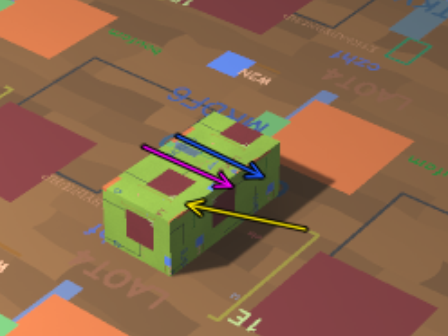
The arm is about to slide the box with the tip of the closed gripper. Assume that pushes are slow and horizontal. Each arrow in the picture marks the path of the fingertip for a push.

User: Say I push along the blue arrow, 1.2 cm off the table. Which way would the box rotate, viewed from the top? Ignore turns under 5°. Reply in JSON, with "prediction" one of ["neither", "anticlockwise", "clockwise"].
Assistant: {"prediction": "clockwise"}
